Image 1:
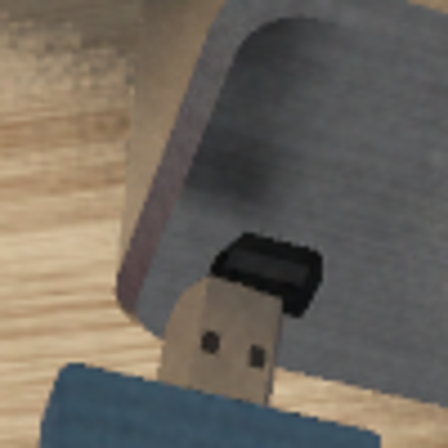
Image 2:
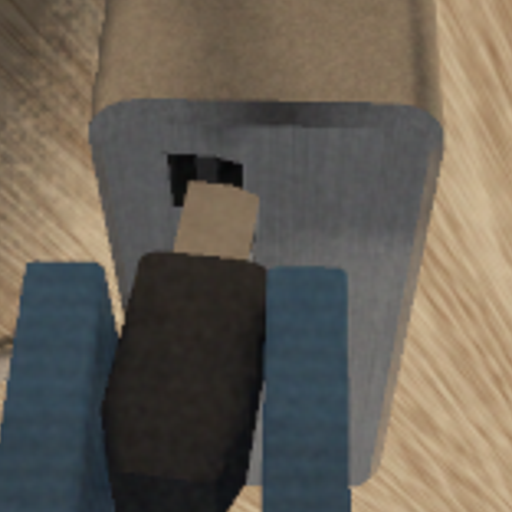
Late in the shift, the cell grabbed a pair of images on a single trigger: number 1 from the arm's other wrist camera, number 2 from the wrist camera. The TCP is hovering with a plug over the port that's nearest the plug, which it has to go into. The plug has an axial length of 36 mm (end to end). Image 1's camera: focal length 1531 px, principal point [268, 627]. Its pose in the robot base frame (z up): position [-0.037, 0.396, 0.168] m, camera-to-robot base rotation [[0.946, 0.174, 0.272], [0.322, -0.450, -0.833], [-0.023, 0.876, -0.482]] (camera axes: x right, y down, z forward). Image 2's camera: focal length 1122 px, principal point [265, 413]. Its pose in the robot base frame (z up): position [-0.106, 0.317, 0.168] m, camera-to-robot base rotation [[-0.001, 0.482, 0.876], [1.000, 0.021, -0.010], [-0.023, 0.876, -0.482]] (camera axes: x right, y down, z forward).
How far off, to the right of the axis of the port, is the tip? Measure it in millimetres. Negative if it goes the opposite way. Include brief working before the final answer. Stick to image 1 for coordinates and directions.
Tip at [231, 311], port at [266, 274]
Gap along the axis ≈ 6.8 mm
Pushed straight in, it lands at [234, 242]
Its miss has a component of 33.6 px left
Scale that way ≈ 12.86 px/mm
Offset = 33.6 / 12.86 = 2.6 mm
Final answer: -2.6
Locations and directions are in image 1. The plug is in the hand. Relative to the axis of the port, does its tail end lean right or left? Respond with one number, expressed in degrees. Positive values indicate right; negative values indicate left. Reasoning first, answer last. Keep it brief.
Tip at [231, 311]
10 mm back along its center line: [209, 424]
If it were straight, that would be at [226, 420]
The difference has a component of 16.5 px left
At about 13.95 px/mm, that's 16.5 / 13.95 = 1.2 mm
Its tail end leans asin(1.2 / 10) = 7° that way, so its tip points right
Final answer: -7
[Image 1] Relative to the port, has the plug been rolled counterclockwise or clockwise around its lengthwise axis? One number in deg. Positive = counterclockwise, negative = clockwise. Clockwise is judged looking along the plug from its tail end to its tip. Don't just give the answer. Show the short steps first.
Across its tip, its midline runs from [180, 295] to [281, 327]
Matched to the port, that would run from [180, 295] to [281, 327]
So it's rolled about 0°
Final answer: 0
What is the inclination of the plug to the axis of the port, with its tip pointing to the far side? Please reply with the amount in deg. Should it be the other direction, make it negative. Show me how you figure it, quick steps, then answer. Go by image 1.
Tip at [231, 311]
10 mm back along its center line: [209, 424]
If it were straight, that would be at [226, 420]
The difference has a component of 6.5 px to the far side
At about 8.34 px/mm, that's 6.5 / 8.34 = 0.8 mm
Its tail end leans asin(0.8 / 10) = 5° that way, so its tip points to the near side
Final answer: -5
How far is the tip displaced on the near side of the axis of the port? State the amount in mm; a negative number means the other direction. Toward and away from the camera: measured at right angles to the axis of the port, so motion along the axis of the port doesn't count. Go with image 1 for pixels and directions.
3.4
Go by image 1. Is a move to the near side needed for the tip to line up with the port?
no
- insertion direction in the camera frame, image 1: [0.02, -0.88, 0.48]
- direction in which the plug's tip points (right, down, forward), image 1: [0.14, -0.90, 0.41]
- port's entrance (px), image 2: [206, 181]
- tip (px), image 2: [225, 210]
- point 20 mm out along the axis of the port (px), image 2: [196, 333]
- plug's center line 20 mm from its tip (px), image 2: [194, 361]
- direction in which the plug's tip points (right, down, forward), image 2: [0.13, -0.82, 0.56]
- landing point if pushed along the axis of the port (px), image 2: [228, 160]
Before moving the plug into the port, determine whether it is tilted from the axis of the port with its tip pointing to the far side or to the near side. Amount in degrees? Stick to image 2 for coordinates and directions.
5° to the far side
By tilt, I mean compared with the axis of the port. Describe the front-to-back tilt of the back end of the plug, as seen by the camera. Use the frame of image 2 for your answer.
Leaning toward the camera
